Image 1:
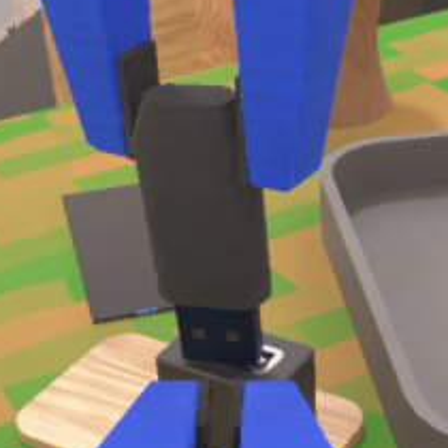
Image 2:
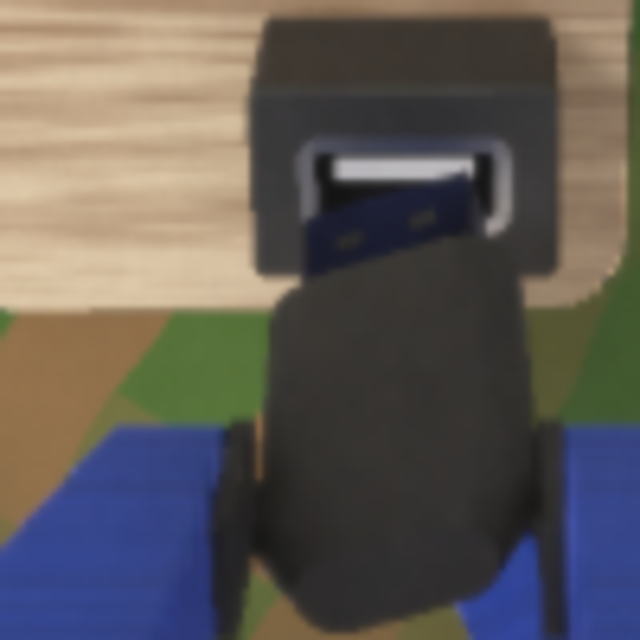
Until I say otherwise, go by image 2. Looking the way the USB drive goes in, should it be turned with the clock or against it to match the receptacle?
With it
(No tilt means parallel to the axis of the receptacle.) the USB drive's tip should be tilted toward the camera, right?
no
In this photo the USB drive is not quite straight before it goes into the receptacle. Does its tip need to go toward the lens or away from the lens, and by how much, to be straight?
Away from the lens, 6°
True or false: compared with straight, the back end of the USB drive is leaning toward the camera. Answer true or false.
false
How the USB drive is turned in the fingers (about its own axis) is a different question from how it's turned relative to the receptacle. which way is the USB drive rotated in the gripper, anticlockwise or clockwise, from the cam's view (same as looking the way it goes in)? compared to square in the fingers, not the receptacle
anticlockwise
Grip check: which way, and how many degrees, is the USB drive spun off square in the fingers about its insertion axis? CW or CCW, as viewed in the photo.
CCW 18°
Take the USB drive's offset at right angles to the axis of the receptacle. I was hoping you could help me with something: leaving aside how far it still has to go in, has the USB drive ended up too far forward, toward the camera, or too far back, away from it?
back
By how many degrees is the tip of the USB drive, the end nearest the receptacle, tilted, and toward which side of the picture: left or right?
2° to the left
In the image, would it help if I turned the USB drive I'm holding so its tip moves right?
Yes
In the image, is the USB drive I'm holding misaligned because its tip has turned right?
No
